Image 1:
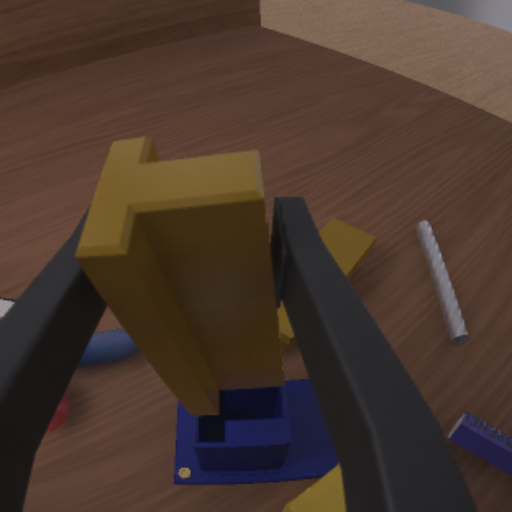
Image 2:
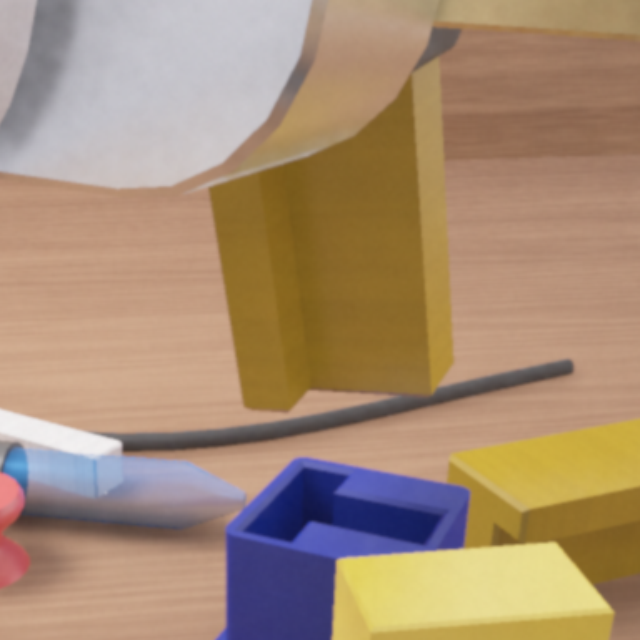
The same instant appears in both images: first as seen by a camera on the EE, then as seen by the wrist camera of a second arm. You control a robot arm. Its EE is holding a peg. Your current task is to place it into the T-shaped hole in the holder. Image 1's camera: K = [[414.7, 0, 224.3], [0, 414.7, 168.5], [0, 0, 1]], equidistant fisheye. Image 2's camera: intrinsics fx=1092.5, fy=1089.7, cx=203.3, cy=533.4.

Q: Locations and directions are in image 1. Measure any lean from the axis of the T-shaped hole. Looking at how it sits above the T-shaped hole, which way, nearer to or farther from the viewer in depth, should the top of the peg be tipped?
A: Away from the viewer

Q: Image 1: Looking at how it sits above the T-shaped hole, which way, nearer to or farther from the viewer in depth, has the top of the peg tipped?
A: Toward the viewer

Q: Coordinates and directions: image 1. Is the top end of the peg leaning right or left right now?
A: Left

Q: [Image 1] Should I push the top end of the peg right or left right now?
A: Right

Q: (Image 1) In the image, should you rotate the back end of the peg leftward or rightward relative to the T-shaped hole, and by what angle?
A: Rightward, 7°
